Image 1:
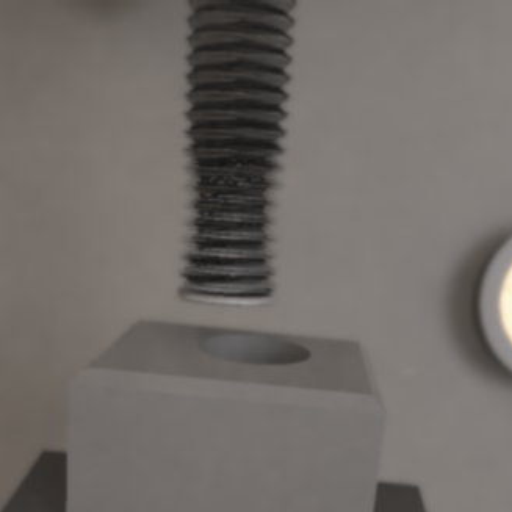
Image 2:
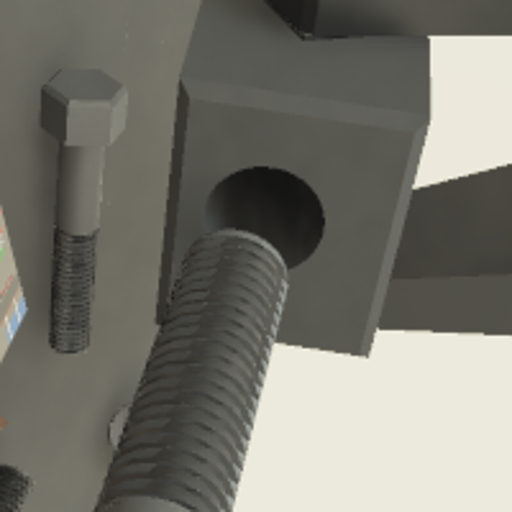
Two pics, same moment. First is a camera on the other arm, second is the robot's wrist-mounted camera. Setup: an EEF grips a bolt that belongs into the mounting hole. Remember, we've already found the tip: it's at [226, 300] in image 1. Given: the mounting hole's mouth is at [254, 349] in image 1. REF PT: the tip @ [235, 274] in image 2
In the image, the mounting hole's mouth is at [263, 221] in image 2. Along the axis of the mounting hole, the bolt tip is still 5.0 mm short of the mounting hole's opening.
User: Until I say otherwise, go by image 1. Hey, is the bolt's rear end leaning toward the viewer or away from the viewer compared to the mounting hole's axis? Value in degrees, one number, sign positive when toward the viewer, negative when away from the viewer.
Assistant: -4

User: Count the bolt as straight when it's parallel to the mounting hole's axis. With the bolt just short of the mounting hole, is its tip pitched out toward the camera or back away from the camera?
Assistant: Out toward the camera

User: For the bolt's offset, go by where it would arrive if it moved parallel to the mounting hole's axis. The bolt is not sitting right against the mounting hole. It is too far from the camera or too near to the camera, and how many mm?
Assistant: Too far from the camera, by 2 mm.

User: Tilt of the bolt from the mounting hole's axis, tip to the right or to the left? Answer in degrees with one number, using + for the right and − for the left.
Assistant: +1

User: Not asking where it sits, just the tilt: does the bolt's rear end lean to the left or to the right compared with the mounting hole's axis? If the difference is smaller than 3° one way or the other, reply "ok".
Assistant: ok

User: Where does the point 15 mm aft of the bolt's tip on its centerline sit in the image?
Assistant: [233, 167]

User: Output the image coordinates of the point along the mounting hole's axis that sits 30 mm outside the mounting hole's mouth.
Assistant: [277, 73]

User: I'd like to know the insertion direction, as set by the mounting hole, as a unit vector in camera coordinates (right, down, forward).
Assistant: [-0.10, 0.96, 0.27]

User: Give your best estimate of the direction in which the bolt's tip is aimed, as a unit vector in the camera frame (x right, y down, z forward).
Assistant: [-0.08, 0.98, 0.21]

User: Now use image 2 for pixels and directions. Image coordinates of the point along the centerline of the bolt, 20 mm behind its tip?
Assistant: [200, 392]

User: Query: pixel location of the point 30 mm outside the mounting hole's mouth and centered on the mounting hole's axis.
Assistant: [236, 396]

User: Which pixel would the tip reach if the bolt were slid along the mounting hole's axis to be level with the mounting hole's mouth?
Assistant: [239, 248]

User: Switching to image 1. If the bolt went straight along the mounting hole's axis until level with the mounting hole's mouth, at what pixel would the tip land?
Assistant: [223, 341]

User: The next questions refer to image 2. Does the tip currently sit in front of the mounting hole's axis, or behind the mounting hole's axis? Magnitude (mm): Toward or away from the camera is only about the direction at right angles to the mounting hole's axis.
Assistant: 4 mm behind
